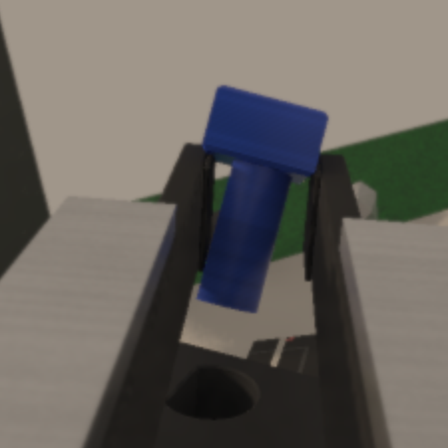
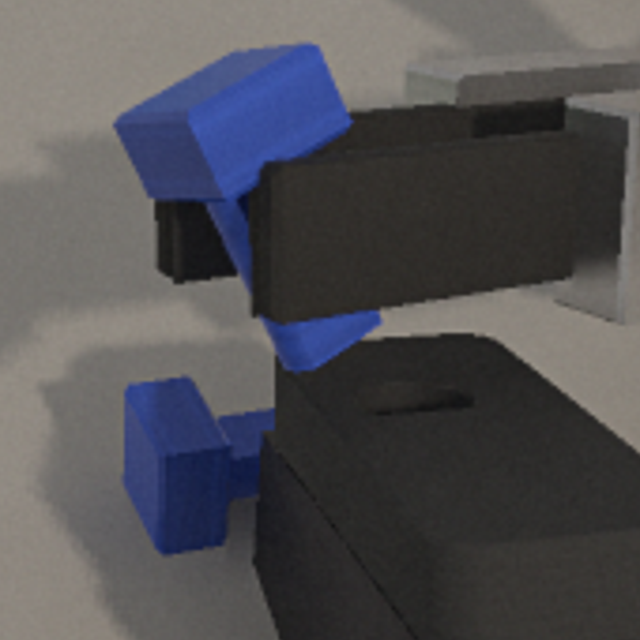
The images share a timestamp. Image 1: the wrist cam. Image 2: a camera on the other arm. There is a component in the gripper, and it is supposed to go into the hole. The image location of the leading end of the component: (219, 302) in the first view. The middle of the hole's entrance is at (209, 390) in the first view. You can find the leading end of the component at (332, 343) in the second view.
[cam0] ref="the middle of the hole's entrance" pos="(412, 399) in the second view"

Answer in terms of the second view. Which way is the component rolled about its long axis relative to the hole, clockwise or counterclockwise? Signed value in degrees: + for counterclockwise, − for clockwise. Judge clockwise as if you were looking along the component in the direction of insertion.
19.1
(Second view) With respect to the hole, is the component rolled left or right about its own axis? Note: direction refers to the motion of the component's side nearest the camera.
Right
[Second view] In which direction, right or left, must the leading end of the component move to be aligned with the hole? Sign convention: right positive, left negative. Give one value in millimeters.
12
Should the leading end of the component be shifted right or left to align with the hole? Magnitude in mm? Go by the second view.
Right, 12 mm
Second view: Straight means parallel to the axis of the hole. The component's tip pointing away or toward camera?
away
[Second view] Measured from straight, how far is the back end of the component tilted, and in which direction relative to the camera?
4.4°, toward the camera
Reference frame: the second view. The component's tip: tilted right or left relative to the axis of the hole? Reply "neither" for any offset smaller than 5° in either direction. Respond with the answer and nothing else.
Right
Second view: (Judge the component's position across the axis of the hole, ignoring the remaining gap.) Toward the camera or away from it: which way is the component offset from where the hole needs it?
Toward
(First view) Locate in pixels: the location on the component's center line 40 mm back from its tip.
(268, 115)
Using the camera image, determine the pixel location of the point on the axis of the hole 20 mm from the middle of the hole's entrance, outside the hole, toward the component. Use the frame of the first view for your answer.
(216, 295)
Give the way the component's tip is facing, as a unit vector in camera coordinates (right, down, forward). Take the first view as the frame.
[-0.26, 0.96, -0.08]
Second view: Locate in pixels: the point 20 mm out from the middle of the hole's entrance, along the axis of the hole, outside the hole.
(415, 272)
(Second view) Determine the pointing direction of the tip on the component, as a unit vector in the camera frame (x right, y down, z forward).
[0.38, 0.83, 0.42]
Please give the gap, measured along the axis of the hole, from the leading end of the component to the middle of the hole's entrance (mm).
11 mm
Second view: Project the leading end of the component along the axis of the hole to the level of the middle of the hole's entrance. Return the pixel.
(332, 416)
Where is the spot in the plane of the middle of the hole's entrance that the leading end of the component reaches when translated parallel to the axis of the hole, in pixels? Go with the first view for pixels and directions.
(215, 351)
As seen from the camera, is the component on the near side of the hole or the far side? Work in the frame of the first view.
far
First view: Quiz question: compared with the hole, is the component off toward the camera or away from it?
Away from it
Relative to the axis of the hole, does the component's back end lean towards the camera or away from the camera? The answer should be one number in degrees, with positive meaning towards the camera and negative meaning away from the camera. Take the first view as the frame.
-21.3
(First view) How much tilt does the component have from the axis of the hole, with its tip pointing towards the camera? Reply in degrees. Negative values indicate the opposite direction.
21.3
